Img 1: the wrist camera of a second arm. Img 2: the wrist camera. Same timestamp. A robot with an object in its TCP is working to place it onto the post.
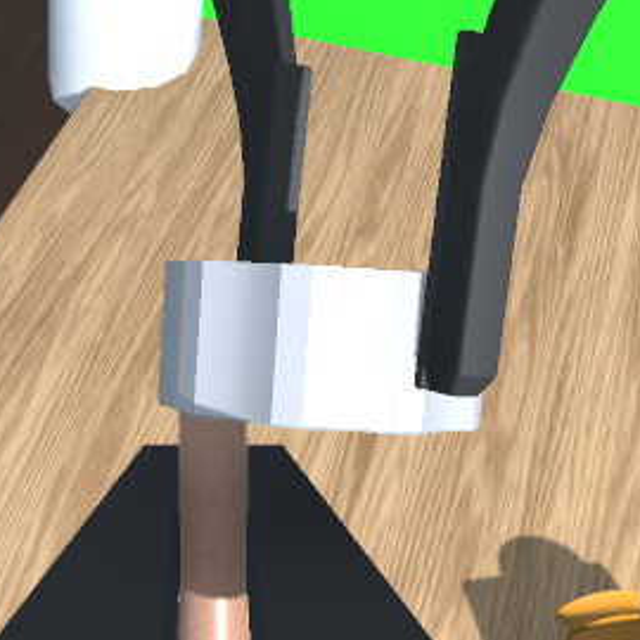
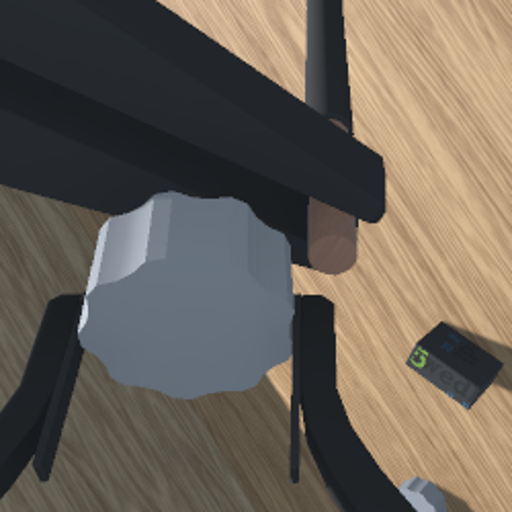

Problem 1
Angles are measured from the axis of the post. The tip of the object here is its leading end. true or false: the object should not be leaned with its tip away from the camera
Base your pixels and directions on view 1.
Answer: false
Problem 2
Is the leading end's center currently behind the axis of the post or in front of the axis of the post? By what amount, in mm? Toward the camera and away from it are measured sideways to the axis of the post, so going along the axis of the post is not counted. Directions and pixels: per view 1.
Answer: In front, 20 mm
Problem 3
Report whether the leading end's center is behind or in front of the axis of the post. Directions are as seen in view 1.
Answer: In front
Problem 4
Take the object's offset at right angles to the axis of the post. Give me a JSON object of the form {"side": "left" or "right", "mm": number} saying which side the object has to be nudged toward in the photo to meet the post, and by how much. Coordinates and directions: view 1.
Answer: {"side": "left", "mm": 11}
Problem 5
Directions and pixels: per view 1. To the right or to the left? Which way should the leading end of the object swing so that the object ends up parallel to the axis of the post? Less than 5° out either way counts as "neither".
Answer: neither
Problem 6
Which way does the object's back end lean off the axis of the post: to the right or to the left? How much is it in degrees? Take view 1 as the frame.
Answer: Right, 3.4°
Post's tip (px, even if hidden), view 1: (213, 398)
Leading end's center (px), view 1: (317, 414)
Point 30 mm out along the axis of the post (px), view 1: (213, 134)
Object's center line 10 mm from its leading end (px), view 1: (324, 315)
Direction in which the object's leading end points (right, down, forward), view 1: [-0.06, 0.99, 0.12]
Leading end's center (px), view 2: (194, 267)
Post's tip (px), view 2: (333, 255)
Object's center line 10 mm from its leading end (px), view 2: (191, 313)
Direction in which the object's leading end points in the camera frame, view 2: [-0.06, -0.71, 0.71]
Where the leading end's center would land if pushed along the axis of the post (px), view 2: (195, 259)
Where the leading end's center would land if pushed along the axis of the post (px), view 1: (316, 434)
